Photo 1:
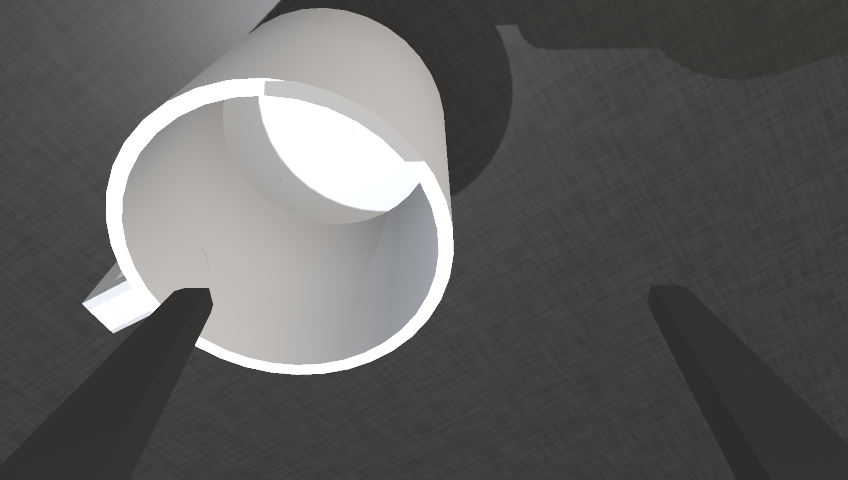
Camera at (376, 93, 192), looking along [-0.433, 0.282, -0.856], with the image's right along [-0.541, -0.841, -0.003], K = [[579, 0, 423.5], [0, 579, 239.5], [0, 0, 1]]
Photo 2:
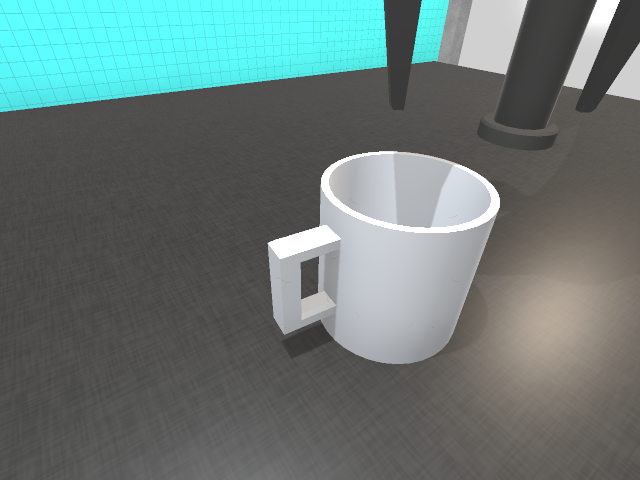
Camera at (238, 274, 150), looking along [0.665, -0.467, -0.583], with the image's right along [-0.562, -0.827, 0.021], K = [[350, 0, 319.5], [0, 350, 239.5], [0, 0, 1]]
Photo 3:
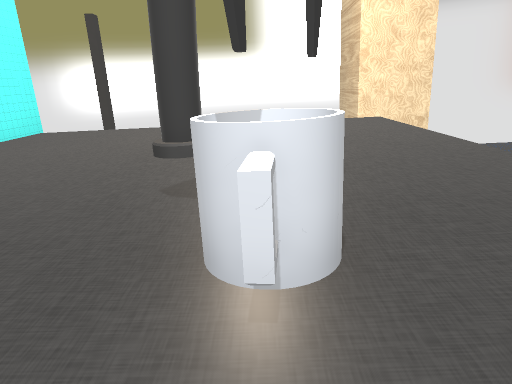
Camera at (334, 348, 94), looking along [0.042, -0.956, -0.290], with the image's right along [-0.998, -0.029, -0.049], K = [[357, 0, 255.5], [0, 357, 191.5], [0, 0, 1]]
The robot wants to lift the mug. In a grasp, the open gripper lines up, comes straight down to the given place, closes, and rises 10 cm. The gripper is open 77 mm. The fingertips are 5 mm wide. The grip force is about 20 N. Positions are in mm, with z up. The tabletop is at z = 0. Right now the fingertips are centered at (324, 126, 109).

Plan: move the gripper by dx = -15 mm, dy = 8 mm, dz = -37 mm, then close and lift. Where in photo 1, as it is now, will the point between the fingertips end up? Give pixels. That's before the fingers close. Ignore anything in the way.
(435, 260)

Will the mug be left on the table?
No
